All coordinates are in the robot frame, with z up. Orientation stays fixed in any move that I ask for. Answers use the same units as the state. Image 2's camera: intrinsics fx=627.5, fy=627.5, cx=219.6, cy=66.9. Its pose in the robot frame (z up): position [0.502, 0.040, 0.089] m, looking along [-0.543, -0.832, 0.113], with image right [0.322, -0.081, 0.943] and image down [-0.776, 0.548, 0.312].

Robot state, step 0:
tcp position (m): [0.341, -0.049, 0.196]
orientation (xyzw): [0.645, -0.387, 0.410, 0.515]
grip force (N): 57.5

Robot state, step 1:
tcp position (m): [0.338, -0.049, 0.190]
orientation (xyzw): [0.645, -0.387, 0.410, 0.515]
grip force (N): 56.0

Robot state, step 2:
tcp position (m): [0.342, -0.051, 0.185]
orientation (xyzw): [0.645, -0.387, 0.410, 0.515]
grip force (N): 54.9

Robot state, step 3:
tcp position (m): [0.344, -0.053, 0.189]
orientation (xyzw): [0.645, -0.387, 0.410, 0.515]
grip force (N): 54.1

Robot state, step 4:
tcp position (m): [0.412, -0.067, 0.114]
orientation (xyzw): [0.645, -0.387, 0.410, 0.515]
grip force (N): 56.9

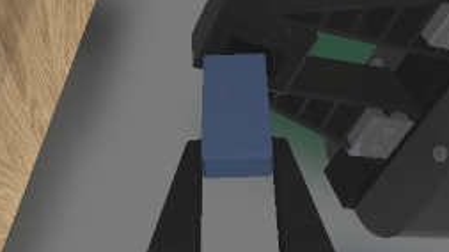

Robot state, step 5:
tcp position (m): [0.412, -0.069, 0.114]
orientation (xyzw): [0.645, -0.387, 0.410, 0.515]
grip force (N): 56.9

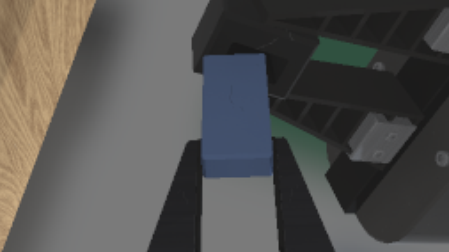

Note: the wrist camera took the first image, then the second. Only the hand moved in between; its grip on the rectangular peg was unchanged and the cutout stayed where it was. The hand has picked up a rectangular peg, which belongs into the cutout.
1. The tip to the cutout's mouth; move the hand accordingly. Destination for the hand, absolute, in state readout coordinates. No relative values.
[0.413, -0.071, 0.119]
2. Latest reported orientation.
[0.645, -0.387, 0.410, 0.515]
